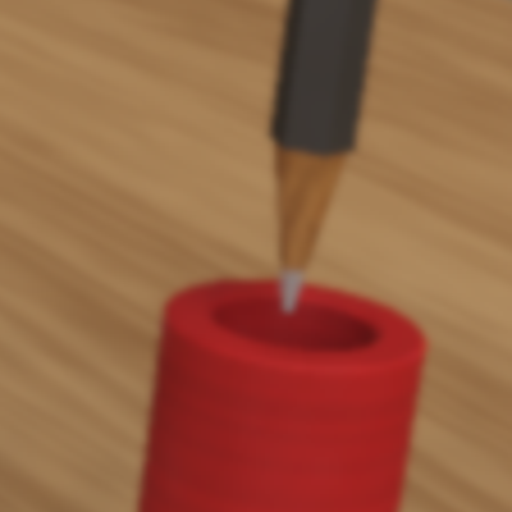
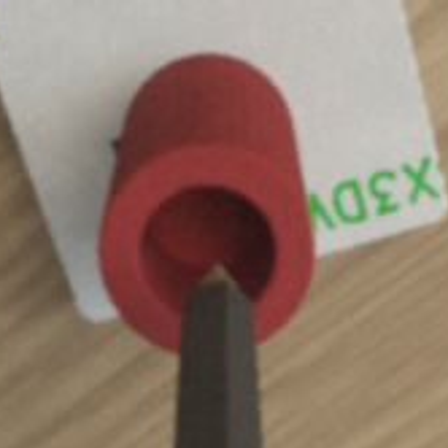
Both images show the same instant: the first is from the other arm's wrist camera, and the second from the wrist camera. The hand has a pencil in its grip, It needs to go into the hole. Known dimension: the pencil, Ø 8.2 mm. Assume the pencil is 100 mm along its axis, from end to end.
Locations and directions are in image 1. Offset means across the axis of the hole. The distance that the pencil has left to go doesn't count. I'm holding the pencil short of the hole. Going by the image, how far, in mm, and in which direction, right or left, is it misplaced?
0.9 mm, left
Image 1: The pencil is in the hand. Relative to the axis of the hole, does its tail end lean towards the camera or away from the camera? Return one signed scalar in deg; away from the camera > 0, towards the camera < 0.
0
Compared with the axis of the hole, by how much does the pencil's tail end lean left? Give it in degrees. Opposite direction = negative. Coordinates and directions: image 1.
0
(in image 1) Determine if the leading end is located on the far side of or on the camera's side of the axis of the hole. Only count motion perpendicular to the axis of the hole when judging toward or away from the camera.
Camera's side
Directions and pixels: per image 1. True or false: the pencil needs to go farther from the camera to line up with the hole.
True
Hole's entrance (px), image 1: (295, 320)
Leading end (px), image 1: (287, 309)
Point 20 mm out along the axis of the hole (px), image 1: (325, 115)
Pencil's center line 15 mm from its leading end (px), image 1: (309, 155)
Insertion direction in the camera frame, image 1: [-0.10, 0.93, 0.37]
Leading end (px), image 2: (217, 268)
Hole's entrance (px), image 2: (206, 256)
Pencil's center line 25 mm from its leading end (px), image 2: (217, 344)
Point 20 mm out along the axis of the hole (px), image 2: (205, 313)
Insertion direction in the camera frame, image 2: [0.00, -0.50, 0.86]
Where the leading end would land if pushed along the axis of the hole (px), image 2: (217, 264)
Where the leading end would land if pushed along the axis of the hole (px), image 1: (285, 323)
